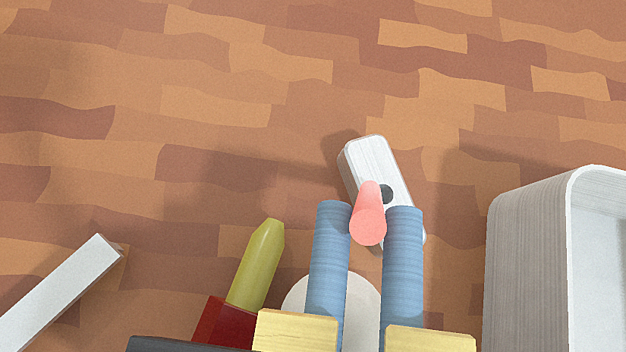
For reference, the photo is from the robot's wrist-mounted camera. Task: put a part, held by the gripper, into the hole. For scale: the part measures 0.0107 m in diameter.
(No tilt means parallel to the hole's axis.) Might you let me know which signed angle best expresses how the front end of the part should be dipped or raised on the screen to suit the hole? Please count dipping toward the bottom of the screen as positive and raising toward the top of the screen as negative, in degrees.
+20.3°
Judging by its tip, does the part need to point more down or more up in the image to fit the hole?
down
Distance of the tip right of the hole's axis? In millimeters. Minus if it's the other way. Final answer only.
-9
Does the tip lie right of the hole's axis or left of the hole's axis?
Left
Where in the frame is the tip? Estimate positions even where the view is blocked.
x=370, y=190
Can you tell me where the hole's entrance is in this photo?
x=383, y=194
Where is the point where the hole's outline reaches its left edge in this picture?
x=373, y=193
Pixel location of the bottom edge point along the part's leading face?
x=370, y=200
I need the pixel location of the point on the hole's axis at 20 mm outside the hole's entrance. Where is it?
x=397, y=184
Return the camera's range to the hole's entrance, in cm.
19.5 cm
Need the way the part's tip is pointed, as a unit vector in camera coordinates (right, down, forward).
[0.17, -0.08, 0.98]
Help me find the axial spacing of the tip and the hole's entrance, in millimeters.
6 mm
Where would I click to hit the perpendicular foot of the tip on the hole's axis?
x=387, y=191
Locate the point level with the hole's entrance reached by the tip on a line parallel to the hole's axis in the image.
x=366, y=192
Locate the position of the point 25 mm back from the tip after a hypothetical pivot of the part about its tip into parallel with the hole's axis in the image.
x=387, y=177
